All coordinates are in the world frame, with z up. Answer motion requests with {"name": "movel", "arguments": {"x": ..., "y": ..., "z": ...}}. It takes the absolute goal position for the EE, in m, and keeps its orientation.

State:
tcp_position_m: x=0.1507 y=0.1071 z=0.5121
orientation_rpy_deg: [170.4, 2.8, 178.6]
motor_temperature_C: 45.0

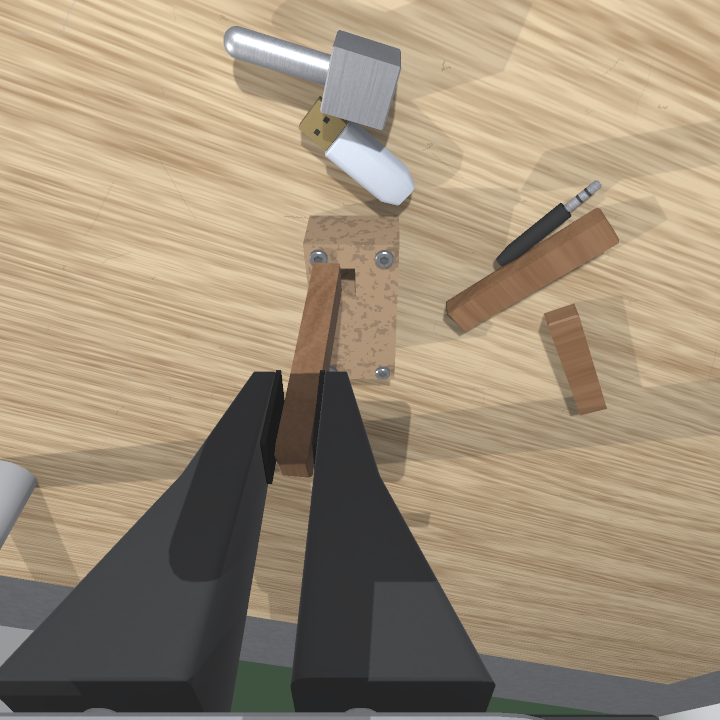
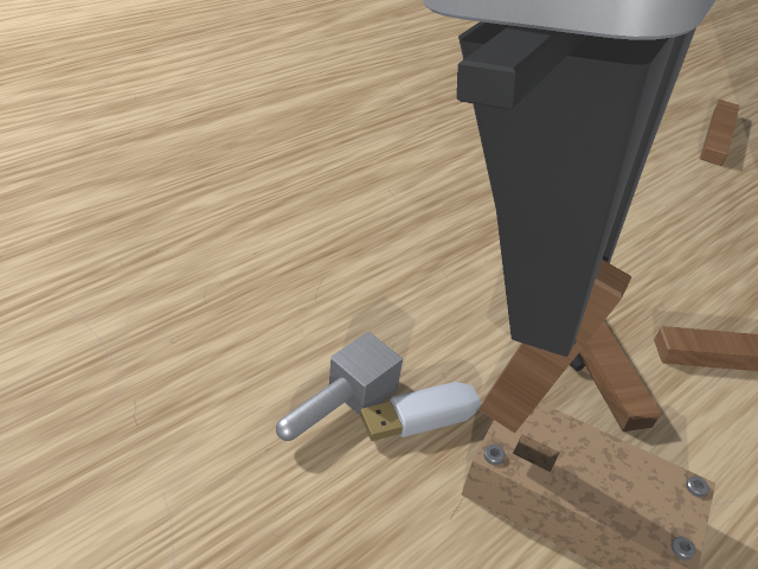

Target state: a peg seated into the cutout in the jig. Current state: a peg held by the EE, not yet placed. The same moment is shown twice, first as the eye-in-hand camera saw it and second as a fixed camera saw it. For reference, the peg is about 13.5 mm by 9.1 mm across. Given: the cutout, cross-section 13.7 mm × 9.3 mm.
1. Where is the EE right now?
x=0.1507 y=0.1071 z=0.5121

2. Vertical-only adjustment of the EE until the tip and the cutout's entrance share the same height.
{"name": "movel", "arguments": {"x": 0.1507, "y": 0.1071, "z": 0.4966}}
